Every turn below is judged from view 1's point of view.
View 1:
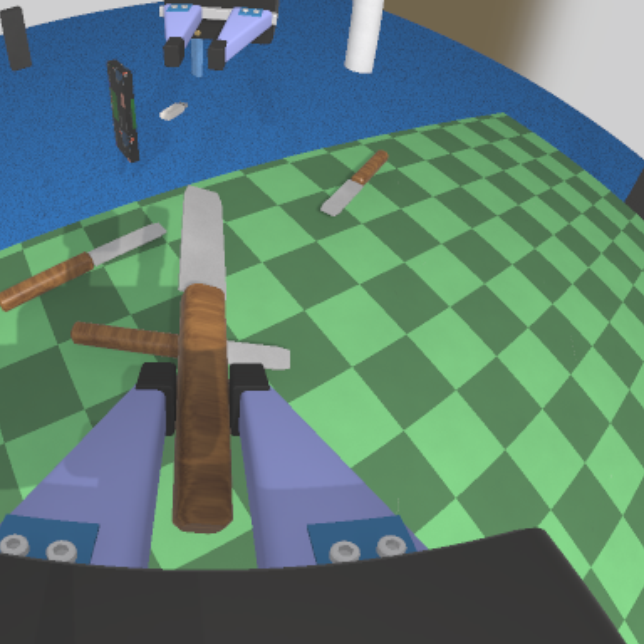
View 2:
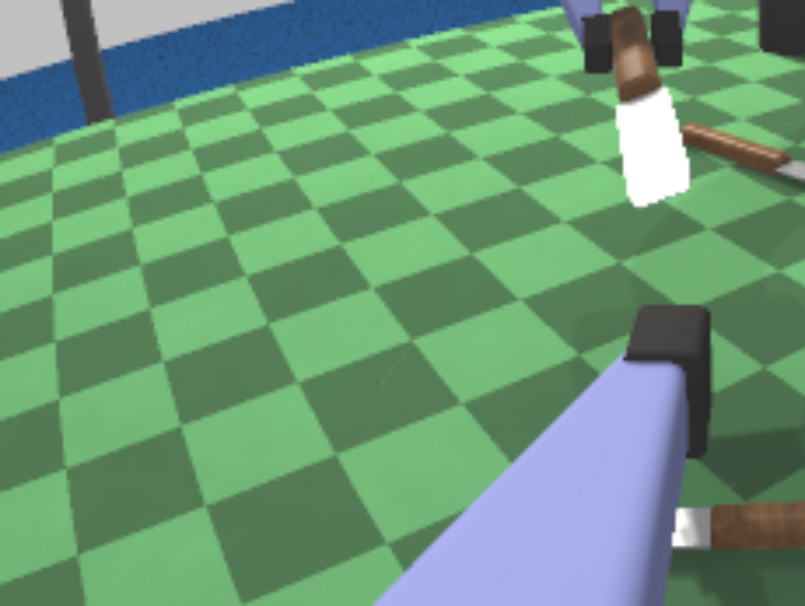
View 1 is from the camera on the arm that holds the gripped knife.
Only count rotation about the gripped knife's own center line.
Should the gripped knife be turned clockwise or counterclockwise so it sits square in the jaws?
counterclockwise
